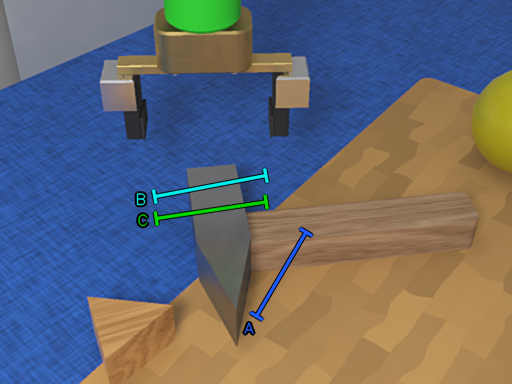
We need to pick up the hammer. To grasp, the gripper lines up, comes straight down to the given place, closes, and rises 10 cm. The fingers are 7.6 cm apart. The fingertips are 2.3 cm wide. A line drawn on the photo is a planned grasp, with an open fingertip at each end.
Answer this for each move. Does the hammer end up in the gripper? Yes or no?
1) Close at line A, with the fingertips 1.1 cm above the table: No
